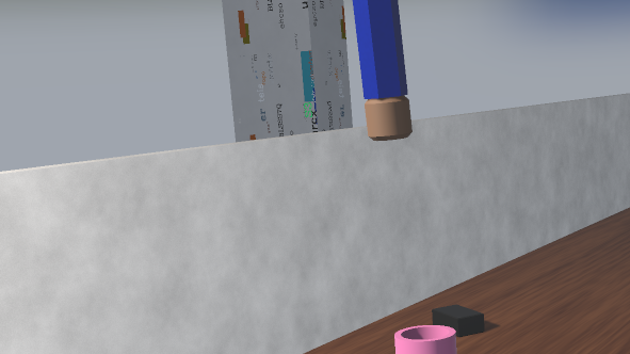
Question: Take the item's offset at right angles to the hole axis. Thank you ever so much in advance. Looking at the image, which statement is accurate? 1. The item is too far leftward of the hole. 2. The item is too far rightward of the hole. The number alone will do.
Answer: 1

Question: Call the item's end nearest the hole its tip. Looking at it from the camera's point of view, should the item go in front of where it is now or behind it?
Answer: front

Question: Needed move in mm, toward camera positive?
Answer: 2.0 mm

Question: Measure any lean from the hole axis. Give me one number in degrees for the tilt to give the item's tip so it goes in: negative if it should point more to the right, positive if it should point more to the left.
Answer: +3°

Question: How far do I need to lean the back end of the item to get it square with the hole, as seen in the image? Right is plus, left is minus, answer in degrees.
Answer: 3°

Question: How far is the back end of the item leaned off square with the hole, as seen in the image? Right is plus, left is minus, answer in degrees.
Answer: -3°
